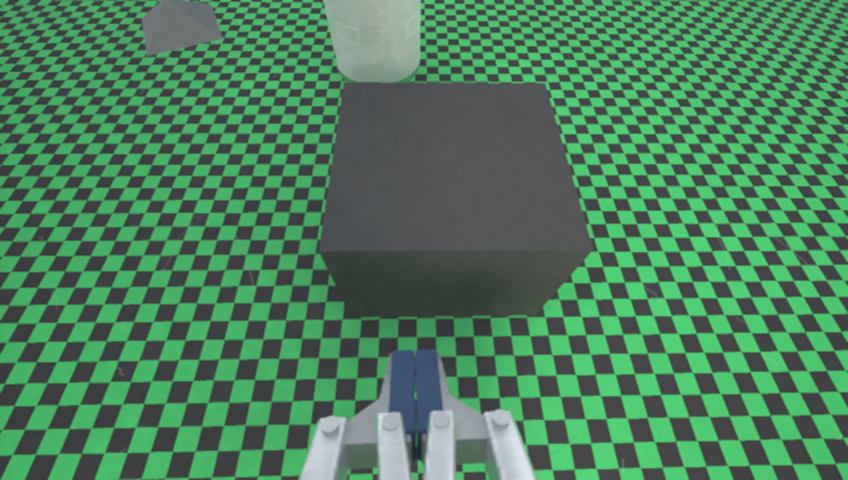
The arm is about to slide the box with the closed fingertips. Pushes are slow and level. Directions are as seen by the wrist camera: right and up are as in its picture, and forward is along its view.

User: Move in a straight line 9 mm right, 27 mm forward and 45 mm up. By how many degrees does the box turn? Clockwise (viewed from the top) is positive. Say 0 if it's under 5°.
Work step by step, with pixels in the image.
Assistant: The push goes from (414, 363) to (439, 229).
In the image, it goes mostly up.
The center of mass is at (444, 204). Projected to the push's height, it's at (447, 179).
The push's line passes through the center of mass.
Pushing up, through the center of mass, slides it with almost no turn.
Answer: 0
